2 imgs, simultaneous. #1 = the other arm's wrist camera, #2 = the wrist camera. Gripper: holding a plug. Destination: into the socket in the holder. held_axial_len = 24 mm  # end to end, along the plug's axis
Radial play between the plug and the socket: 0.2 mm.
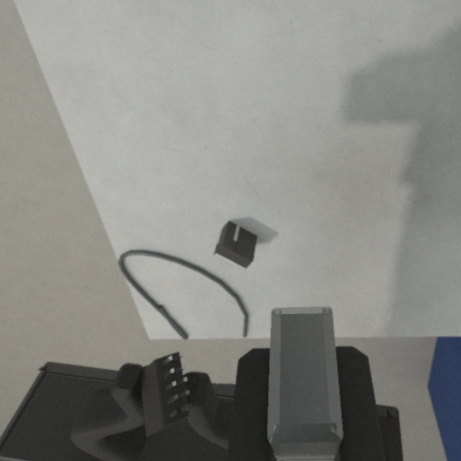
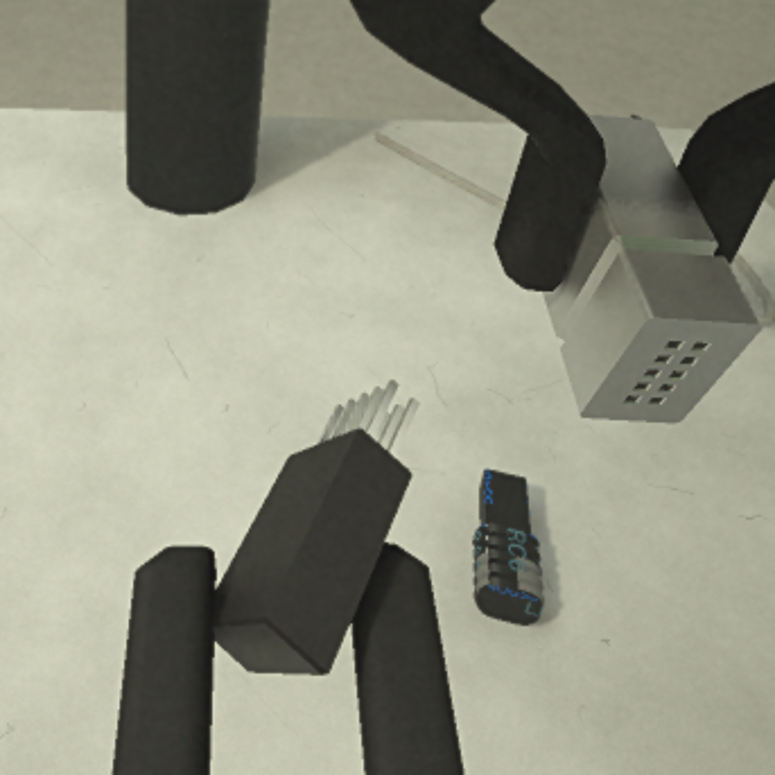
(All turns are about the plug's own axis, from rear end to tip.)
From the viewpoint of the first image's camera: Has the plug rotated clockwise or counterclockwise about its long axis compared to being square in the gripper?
Counterclockwise
